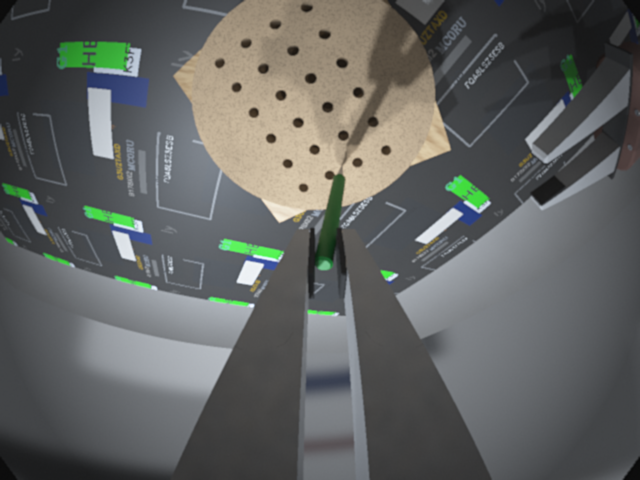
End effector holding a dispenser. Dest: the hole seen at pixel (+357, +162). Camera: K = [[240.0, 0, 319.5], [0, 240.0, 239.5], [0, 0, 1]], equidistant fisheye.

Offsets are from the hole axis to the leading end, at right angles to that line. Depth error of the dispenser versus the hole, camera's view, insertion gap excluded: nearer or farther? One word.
farther

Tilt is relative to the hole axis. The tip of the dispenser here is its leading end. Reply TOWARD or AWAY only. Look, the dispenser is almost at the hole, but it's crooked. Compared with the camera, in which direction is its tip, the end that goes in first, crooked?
TOWARD

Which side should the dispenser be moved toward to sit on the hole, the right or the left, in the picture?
right

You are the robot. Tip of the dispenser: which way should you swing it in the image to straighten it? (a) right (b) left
b

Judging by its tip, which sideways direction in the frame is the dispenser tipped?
Right

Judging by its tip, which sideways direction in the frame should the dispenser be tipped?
Left
